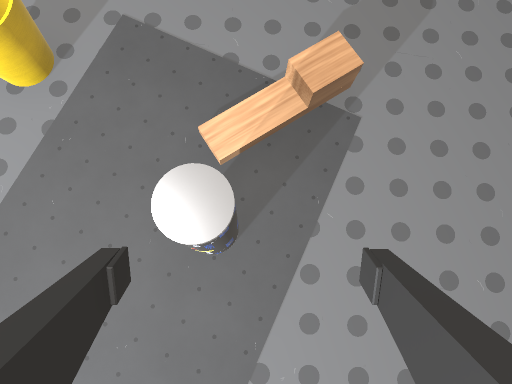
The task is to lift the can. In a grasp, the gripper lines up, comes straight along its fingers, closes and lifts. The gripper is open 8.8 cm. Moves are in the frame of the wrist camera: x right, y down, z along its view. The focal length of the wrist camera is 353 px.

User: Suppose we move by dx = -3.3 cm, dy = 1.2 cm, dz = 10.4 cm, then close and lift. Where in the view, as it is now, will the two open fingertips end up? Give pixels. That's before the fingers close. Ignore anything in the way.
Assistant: (135, 250) and (266, 250)

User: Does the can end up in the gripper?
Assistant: No
